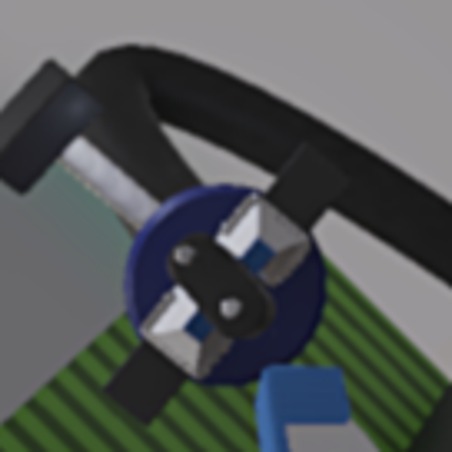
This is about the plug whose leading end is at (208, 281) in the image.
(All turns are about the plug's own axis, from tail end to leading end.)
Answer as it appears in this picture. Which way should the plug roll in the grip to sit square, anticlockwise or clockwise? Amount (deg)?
anticlockwise, 9°
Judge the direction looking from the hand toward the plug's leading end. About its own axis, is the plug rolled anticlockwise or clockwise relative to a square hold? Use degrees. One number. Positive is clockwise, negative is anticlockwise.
-9
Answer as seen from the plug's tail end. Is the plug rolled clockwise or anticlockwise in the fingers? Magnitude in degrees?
anticlockwise, 9°
